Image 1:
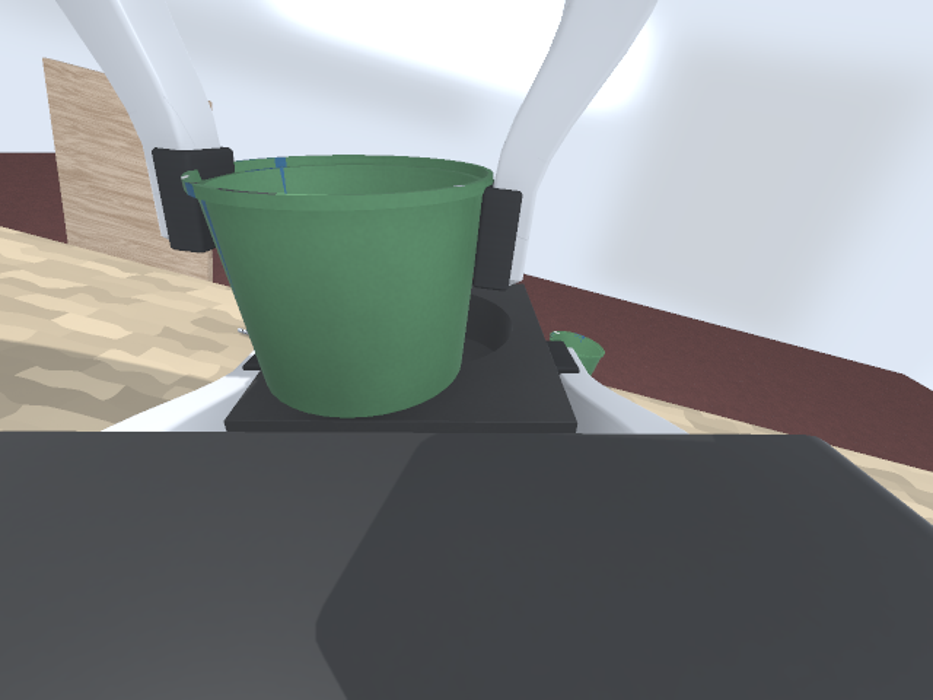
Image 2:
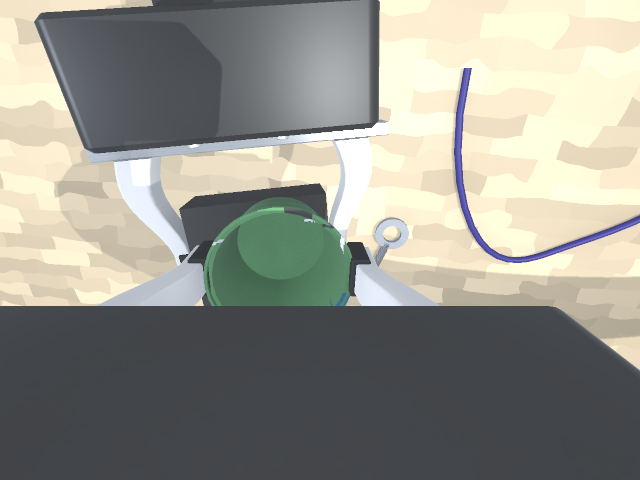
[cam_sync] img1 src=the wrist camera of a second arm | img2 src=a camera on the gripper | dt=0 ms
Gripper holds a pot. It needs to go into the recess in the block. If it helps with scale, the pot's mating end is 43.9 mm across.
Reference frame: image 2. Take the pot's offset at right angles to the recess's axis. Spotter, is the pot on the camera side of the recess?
Yes
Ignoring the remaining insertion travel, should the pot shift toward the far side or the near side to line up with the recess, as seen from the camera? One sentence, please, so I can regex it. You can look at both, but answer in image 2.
It should shift toward the far side.
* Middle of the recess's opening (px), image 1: (420, 321)
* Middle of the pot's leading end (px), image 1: (367, 360)
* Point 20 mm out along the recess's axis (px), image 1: (418, 252)
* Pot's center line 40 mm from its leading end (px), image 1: (349, 177)
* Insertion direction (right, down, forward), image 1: [-0.03, 0.88, 0.48]
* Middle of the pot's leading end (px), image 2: (281, 240)
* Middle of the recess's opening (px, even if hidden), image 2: (267, 286)
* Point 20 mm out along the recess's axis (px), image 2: (265, 307)
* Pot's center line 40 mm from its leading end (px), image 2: (281, 278)
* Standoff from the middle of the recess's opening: 1.7 mm
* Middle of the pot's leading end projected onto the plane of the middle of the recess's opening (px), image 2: (281, 239)
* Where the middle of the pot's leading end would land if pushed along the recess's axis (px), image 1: (367, 366)
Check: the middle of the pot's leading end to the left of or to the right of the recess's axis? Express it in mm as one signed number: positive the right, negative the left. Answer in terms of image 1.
-13.9
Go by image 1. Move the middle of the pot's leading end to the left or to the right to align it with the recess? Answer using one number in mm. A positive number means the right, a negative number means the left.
13.9
